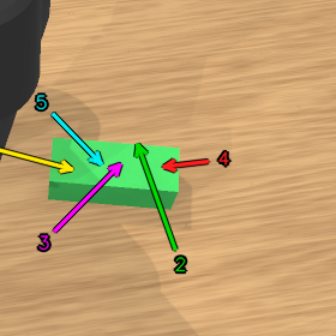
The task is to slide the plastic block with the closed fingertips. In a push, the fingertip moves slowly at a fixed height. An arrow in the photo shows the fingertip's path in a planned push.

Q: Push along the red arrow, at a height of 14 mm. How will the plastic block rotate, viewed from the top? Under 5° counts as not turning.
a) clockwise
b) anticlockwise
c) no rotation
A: c
